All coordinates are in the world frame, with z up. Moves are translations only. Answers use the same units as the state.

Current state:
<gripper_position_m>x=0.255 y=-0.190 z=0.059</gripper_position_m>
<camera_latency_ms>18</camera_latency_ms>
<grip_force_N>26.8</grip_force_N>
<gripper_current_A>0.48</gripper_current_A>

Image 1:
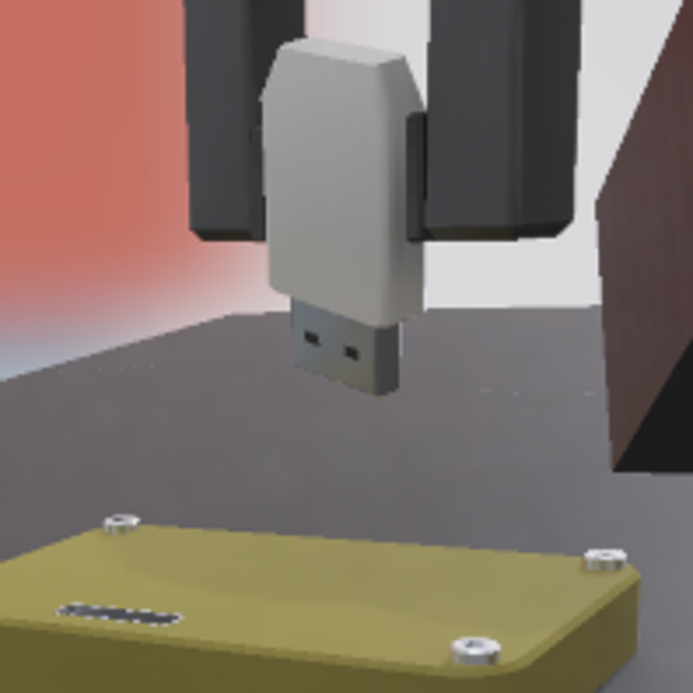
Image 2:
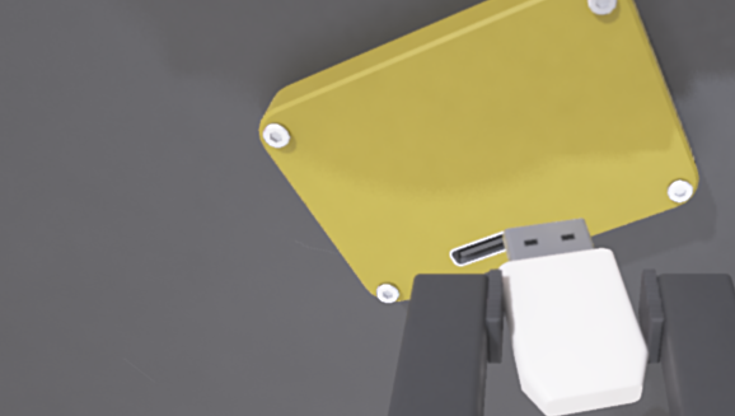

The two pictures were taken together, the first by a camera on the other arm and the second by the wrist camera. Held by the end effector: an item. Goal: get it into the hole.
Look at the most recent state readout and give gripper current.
0.48 A
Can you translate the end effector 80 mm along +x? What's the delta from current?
x=0.080 y=0.000 z=0.000
